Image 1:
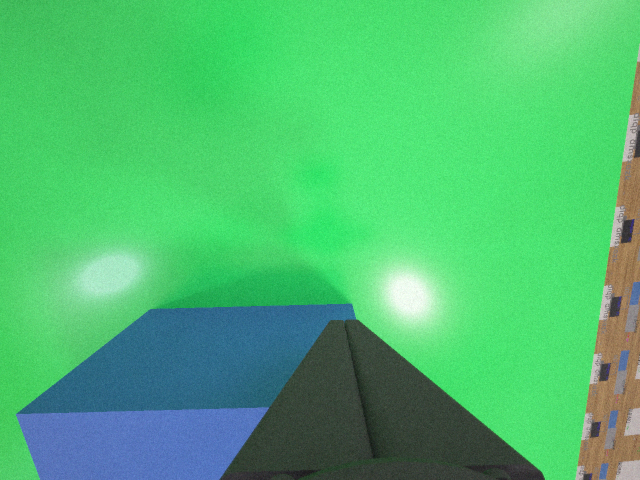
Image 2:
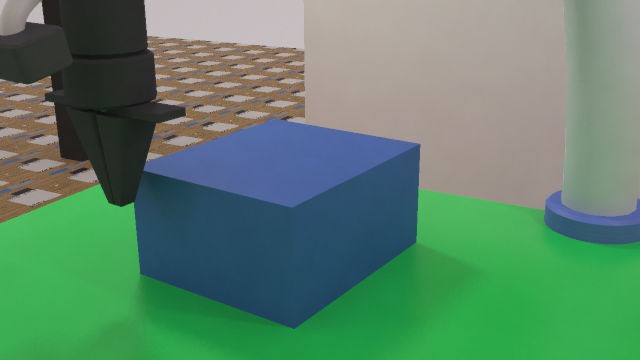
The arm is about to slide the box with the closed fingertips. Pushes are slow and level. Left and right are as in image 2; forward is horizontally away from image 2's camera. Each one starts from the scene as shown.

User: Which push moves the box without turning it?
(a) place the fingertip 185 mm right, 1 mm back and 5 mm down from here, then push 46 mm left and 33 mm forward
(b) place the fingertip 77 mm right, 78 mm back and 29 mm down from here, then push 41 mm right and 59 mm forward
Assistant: (a)

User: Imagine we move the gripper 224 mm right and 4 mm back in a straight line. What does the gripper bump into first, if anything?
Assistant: The box

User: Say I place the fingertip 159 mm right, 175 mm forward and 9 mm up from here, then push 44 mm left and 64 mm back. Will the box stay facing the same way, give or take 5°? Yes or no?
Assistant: No

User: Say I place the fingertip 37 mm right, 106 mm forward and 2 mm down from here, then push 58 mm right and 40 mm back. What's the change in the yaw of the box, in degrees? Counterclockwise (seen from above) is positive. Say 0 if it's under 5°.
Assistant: 0

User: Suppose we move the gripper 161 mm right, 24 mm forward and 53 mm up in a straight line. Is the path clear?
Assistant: No.

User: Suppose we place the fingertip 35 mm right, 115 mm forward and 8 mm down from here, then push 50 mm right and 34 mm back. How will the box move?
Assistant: It slides along with almost no turn.

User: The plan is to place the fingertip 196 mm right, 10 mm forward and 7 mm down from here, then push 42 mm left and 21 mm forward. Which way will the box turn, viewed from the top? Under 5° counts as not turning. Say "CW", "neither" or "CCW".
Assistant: neither

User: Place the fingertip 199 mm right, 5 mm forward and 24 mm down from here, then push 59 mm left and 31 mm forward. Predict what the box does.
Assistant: It slides along with almost no turn.

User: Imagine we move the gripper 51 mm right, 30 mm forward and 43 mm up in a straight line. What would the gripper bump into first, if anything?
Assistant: The box
